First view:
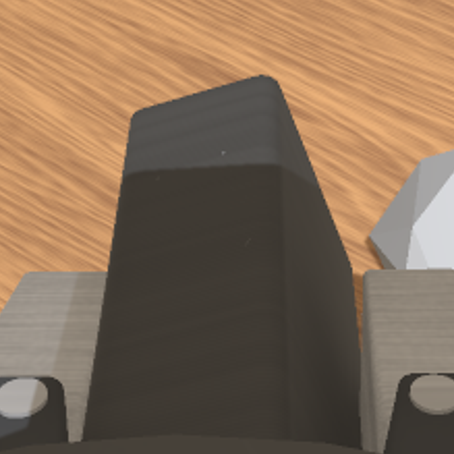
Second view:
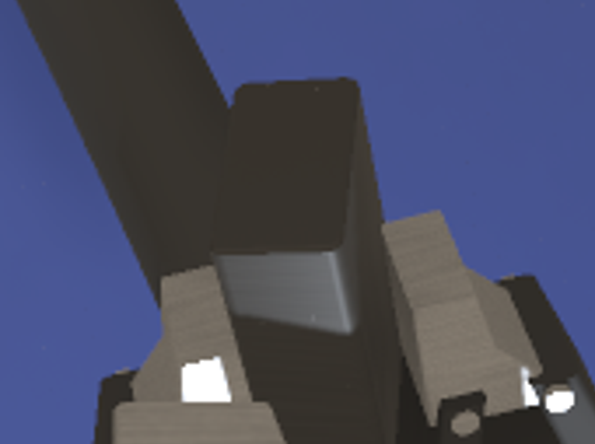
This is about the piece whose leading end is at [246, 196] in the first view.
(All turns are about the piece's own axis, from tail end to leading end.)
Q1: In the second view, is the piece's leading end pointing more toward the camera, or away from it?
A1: toward
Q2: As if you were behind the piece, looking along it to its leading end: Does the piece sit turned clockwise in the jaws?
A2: no
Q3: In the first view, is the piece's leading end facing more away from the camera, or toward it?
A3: away
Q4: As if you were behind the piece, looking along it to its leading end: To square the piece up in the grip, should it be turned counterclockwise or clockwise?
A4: clockwise
